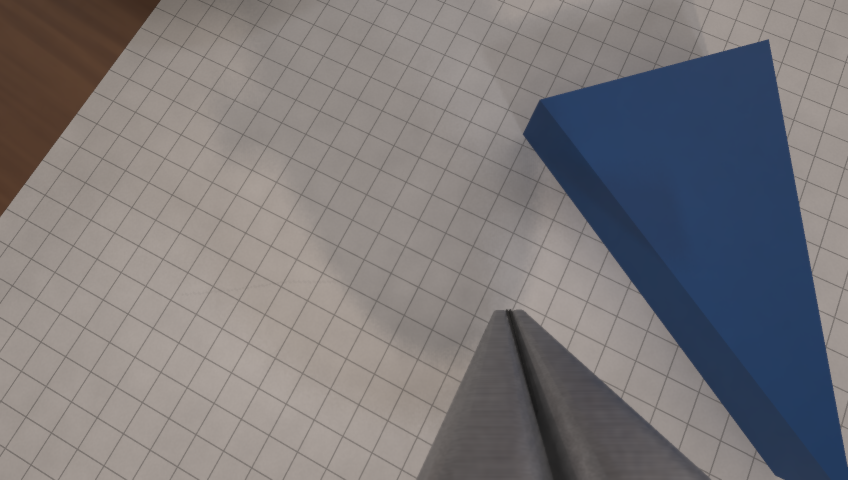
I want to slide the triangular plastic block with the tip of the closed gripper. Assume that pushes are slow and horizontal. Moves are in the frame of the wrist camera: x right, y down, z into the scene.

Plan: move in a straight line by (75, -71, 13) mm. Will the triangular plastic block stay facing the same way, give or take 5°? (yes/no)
no

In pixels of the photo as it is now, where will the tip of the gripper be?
(734, 98)

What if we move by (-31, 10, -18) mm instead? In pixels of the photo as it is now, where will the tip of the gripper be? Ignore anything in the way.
(388, 390)

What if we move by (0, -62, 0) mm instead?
(505, 112)

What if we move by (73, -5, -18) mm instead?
(831, 329)
